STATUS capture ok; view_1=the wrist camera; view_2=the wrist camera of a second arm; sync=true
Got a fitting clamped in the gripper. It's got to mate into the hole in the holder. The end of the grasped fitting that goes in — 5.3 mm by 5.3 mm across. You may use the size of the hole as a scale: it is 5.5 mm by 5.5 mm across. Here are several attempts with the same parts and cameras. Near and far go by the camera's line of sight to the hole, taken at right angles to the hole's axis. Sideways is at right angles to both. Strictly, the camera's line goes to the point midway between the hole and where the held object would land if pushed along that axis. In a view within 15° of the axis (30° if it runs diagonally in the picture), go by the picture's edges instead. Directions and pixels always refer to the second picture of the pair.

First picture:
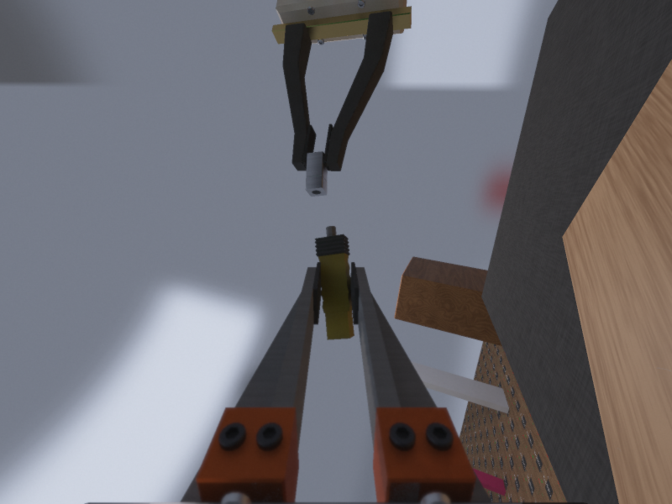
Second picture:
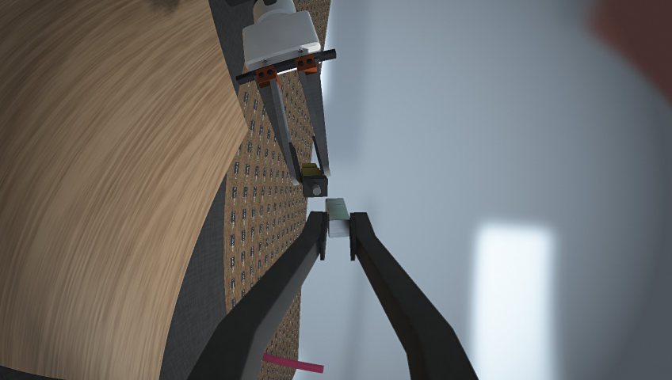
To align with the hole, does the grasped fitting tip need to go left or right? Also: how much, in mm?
right, 9.3 mm
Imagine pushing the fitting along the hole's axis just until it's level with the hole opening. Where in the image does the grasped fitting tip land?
(318, 207)
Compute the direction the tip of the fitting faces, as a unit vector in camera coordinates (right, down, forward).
[0.19, 0.32, -0.93]
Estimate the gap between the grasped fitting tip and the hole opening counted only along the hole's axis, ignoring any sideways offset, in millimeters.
22.6 mm

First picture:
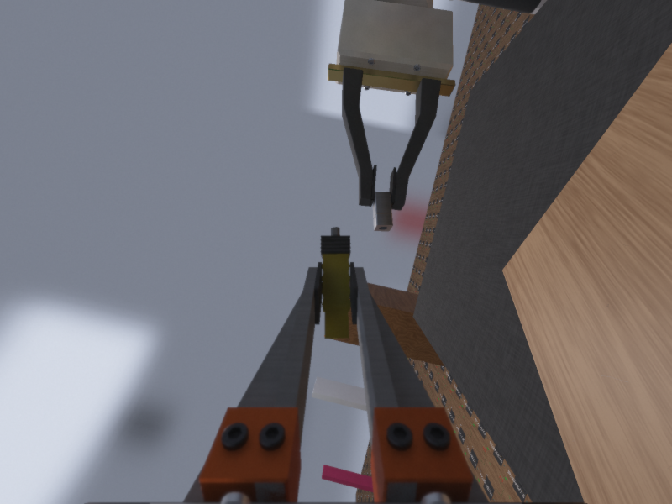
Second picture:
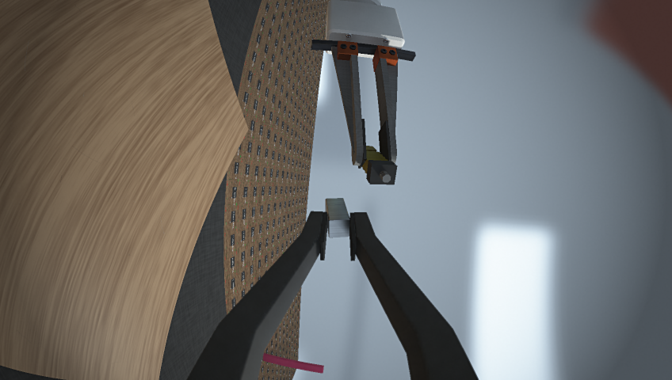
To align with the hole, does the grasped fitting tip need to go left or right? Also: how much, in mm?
left, 34.9 mm
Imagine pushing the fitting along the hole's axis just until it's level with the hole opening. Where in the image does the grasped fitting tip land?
(389, 182)
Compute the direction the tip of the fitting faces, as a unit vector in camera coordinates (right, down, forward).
[0.10, 0.40, -0.91]
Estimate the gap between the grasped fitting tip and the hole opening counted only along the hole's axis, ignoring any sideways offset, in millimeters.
5.9 mm

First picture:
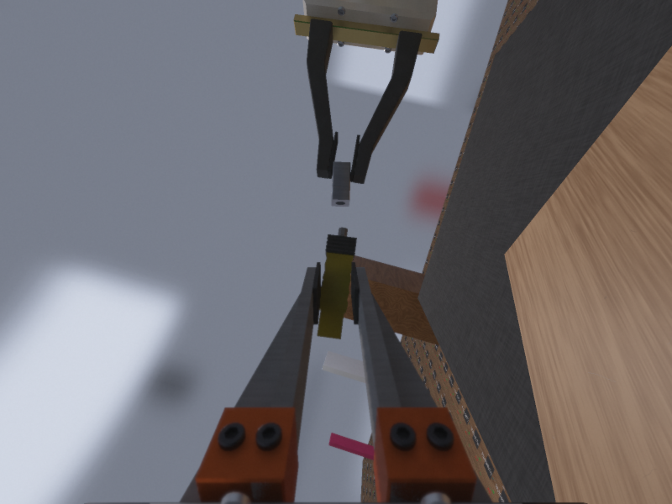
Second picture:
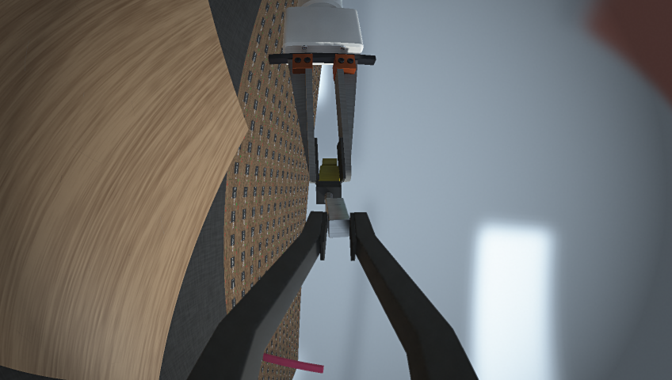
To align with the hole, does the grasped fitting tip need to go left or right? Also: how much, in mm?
right, 2.9 mm
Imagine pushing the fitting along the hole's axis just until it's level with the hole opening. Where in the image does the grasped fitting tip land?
(330, 212)
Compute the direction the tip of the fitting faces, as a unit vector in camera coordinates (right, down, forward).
[0.01, 0.48, -0.88]
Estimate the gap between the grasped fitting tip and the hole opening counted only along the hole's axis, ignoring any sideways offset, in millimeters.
14.6 mm

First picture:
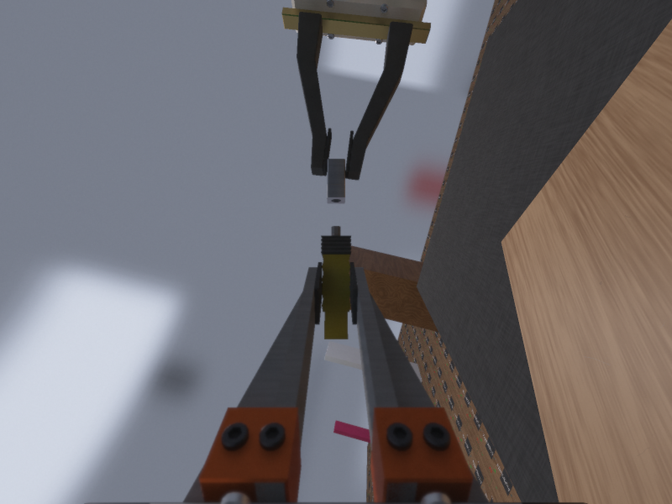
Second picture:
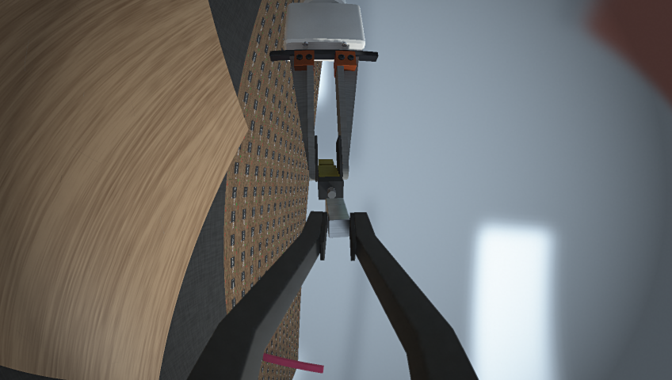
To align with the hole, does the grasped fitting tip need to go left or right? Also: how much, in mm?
0.0 mm
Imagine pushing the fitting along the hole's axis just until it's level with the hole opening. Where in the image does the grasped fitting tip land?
(334, 206)
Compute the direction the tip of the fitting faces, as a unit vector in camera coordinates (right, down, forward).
[0.10, 0.40, -0.91]
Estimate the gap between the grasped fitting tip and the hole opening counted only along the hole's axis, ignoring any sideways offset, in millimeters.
16.0 mm
